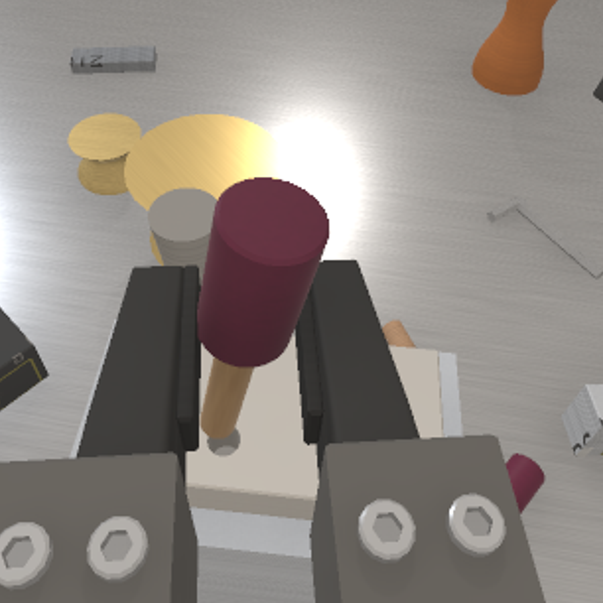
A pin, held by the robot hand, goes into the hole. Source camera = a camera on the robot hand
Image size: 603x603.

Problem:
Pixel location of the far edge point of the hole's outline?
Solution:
(222, 424)

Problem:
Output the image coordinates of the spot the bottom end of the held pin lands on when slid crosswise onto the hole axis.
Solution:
(218, 390)

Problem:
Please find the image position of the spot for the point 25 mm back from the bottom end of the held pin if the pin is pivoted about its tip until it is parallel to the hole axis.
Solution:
(209, 342)

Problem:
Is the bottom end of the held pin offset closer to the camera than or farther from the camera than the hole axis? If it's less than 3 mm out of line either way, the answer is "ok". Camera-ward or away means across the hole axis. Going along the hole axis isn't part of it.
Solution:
closer

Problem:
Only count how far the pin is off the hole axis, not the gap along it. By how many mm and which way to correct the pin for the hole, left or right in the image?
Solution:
0.7 mm right

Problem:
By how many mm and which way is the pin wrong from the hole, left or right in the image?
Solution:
0.7 mm left

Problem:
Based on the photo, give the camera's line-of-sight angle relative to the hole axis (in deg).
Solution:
23

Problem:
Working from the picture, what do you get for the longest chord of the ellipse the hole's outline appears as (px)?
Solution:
34

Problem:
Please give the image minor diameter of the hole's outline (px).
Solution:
31

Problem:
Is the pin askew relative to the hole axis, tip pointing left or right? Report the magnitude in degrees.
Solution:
10° left

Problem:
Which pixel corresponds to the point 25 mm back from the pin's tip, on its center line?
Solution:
(239, 343)

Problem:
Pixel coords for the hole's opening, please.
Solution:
(223, 439)

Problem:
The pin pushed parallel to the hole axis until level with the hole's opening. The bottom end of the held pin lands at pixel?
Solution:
(223, 468)

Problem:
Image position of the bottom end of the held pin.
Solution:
(218, 421)
